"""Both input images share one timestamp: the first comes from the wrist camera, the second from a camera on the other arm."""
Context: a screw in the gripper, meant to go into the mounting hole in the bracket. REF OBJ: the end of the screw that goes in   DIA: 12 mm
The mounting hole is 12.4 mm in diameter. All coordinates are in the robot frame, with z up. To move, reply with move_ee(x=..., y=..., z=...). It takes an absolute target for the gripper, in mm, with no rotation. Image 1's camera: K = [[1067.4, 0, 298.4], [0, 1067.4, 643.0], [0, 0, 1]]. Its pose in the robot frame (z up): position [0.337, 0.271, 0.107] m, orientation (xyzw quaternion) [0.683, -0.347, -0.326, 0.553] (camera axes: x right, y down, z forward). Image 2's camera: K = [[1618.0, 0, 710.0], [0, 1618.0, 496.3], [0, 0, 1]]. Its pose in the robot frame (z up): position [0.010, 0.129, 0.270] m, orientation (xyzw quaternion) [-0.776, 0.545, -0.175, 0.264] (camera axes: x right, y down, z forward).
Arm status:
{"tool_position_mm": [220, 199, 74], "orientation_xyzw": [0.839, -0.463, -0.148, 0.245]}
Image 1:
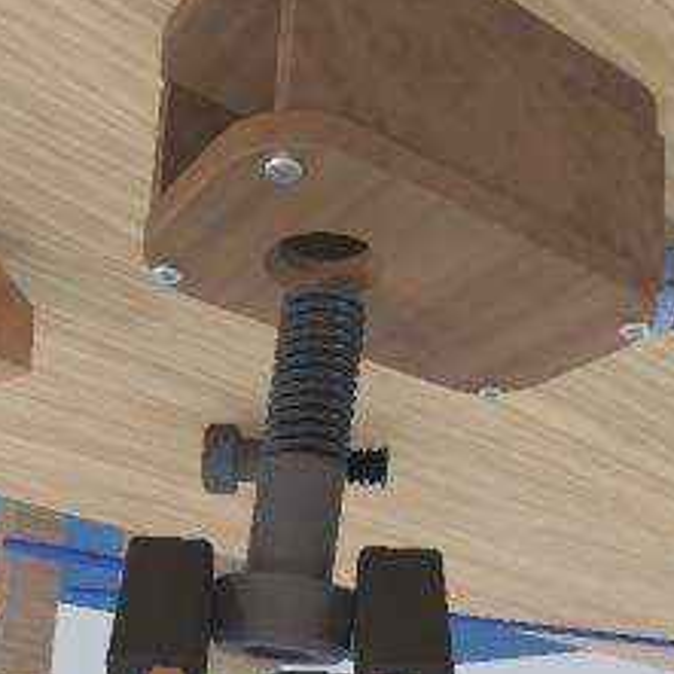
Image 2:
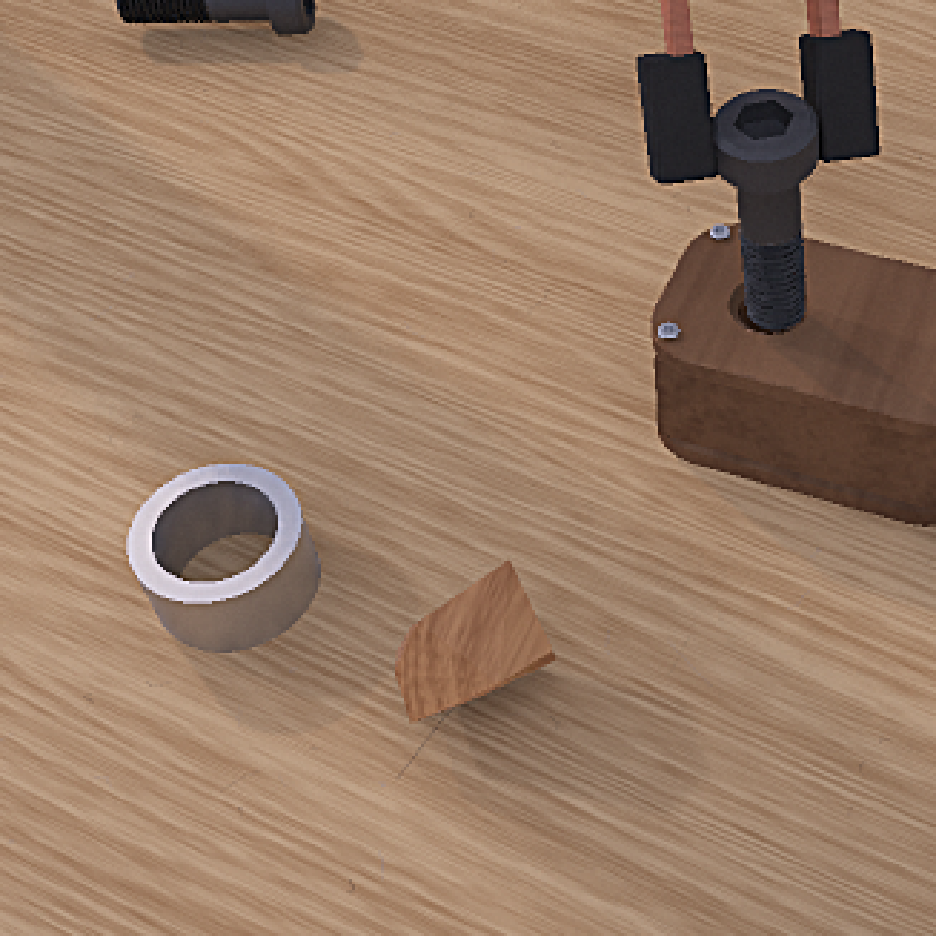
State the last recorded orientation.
[0.839, -0.463, -0.148, 0.245]

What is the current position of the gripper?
[220, 199, 74]
